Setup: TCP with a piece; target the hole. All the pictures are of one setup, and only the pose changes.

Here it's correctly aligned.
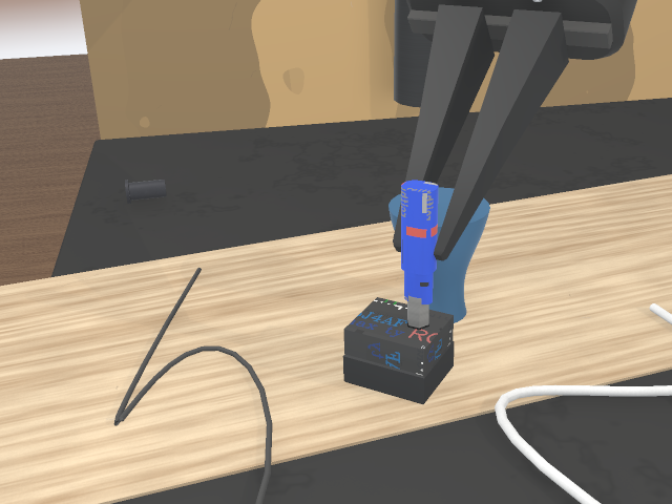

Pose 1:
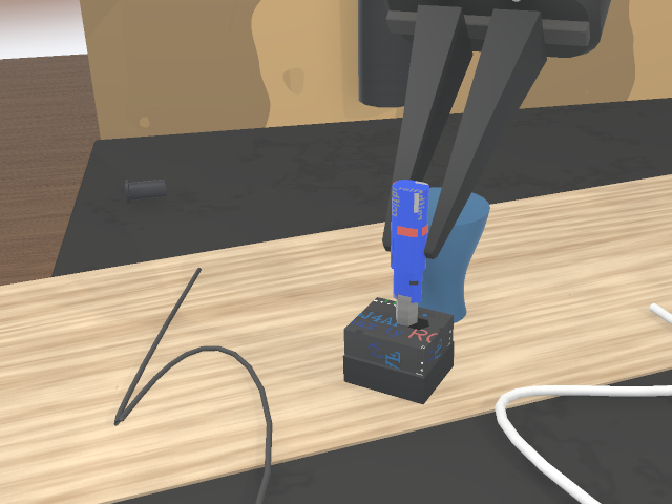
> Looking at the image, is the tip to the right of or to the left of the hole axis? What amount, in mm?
5.1 mm left
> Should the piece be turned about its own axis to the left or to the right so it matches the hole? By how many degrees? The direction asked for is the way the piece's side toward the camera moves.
3 degrees left
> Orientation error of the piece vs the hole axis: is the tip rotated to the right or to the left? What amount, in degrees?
1 degree left
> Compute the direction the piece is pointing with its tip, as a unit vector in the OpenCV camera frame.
[0.01, 0.90, 0.45]
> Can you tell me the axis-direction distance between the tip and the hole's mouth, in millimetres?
0.3

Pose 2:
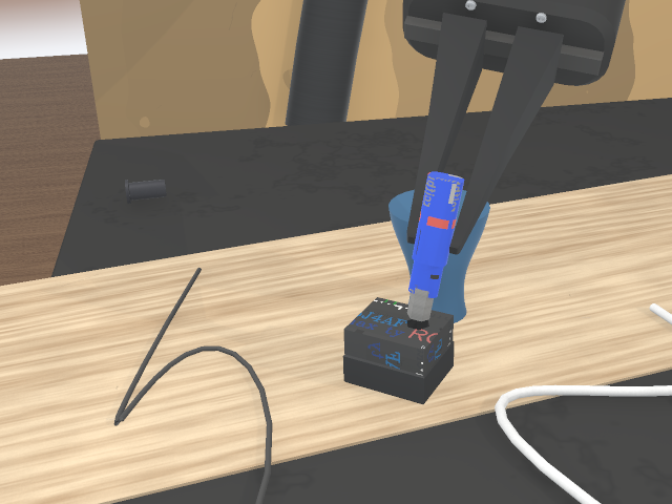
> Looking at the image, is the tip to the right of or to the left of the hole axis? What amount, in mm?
0.0 mm
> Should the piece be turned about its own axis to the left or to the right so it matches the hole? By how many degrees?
11 degrees left
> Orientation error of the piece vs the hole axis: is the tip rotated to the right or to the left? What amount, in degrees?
10 degrees left
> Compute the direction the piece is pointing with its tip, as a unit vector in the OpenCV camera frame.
[-0.15, 0.92, 0.36]
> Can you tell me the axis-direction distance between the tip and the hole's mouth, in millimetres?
3.5

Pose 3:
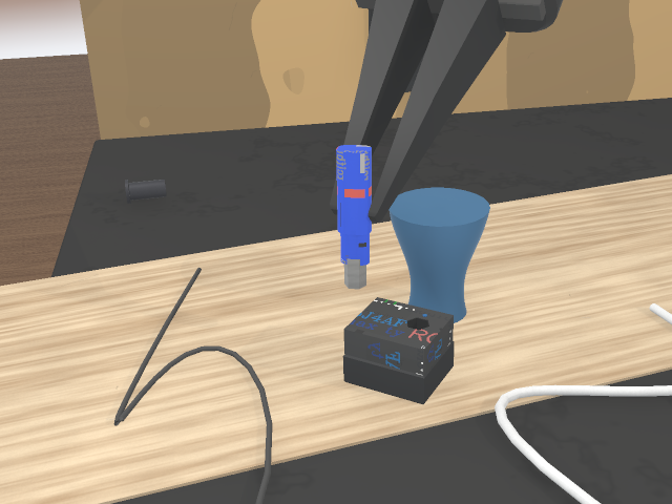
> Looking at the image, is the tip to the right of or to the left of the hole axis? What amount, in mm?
27.8 mm left
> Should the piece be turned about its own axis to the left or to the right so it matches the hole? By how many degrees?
17 degrees left
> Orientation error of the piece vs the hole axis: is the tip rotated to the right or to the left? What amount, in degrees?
1 degree left
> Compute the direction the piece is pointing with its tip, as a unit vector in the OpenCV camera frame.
[0.02, 0.92, 0.39]
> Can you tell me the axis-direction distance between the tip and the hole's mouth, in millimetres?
10.0

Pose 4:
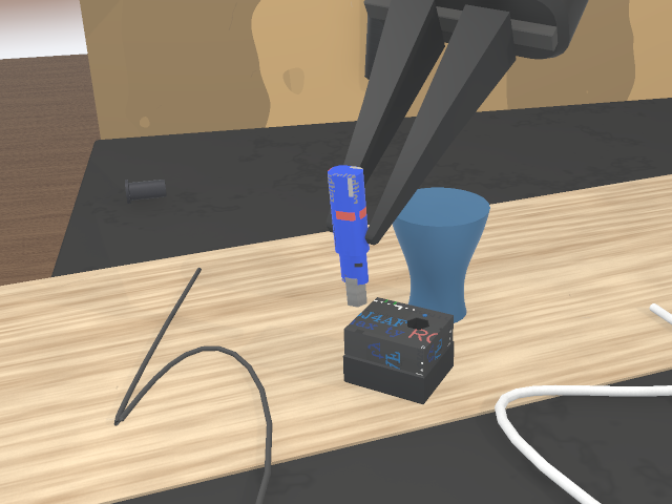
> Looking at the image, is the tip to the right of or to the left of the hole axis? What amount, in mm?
27.1 mm left
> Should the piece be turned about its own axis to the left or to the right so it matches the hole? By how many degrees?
2 degrees left
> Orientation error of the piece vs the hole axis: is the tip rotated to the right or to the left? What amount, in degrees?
3 degrees right
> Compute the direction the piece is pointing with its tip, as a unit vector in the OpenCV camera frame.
[0.09, 0.88, 0.46]
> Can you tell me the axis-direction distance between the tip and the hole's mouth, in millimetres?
3.2

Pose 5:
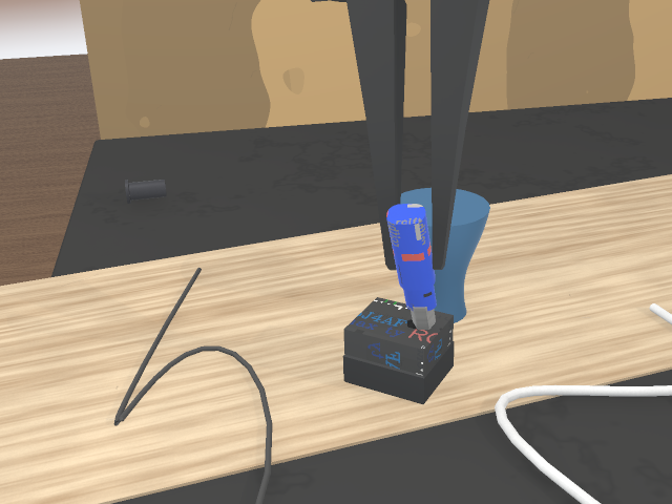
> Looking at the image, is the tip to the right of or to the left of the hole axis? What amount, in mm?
2.8 mm right
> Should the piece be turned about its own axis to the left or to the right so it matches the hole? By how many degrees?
18 degrees left
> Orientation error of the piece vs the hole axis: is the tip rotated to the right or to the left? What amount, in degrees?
7 degrees right
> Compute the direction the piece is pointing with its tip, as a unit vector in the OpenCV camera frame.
[0.18, 0.71, 0.68]
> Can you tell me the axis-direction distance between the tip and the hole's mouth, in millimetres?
2.1
